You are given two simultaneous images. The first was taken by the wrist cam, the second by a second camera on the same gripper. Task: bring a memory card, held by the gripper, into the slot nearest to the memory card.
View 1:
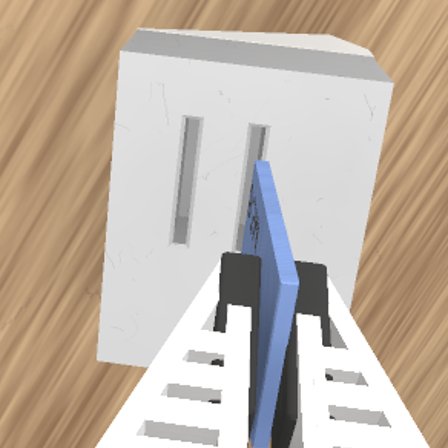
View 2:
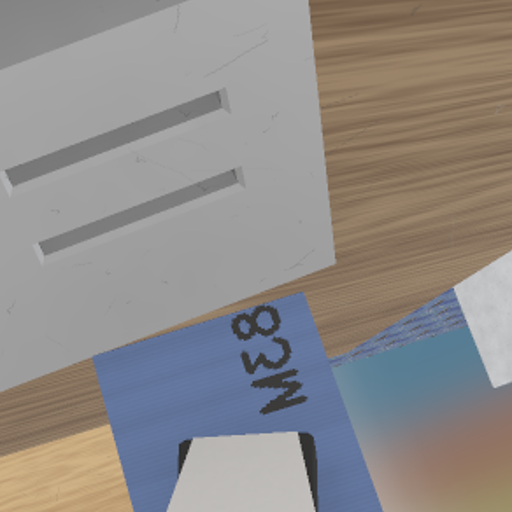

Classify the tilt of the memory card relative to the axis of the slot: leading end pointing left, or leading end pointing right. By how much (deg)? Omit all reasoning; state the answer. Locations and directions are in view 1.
4° left

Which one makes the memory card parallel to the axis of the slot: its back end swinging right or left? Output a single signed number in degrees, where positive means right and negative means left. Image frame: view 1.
-4

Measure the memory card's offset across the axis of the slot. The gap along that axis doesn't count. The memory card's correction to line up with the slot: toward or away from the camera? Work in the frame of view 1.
Away

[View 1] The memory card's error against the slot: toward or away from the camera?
Toward

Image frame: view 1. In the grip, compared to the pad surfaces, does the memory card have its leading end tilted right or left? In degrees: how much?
5° left

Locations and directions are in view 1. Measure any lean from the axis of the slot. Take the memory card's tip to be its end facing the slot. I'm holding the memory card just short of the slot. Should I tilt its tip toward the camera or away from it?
Away from the camera.

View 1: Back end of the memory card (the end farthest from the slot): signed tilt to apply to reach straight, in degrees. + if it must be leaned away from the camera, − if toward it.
-5°
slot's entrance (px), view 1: (250,192)
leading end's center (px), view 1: (251,229)
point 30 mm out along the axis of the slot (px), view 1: (250,273)
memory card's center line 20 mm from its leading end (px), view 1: (263,307)
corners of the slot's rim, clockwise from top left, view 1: (252,127), (266,128), (248,254), (235,252)
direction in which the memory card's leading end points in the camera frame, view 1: [0.00, -0.38, 0.92]
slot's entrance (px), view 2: (140,216)
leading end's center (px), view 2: (198,327)
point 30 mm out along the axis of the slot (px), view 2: (226,417)
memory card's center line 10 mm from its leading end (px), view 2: (223,405)
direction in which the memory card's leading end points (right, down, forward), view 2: [-0.28, -0.89, 0.37]
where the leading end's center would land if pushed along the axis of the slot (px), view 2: (149,213)
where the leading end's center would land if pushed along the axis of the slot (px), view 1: (250,187)
